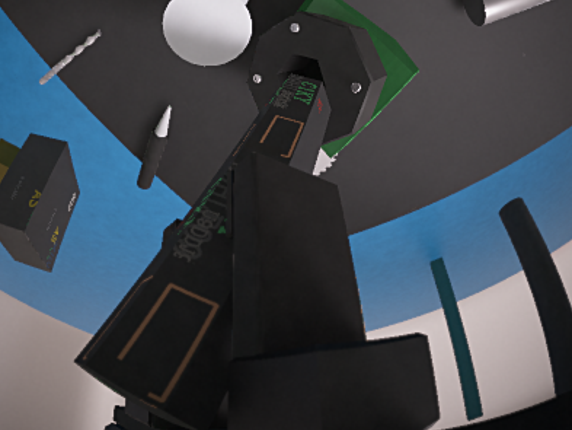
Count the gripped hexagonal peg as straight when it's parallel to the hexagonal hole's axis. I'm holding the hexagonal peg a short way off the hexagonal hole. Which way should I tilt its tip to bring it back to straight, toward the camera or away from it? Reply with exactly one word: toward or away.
toward
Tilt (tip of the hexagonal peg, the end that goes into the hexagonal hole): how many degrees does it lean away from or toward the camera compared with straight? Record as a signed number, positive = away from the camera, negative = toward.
9°
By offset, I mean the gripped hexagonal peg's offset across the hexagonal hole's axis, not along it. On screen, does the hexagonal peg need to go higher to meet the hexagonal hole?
Yes
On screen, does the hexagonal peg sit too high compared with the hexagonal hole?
No
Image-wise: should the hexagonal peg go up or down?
Up
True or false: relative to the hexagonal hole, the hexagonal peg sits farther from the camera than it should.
False
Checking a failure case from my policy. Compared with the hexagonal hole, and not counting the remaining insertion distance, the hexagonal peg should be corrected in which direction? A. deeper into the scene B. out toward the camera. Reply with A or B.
A
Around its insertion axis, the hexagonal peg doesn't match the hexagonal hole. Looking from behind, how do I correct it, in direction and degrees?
Counter-clockwise by 4°
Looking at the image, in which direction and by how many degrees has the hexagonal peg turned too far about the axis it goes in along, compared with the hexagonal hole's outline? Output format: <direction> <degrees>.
clockwise 4
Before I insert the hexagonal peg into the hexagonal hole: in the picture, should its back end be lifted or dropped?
Lifted
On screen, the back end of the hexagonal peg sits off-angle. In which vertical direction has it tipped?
Down
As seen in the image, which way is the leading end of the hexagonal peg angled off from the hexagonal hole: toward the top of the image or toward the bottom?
top
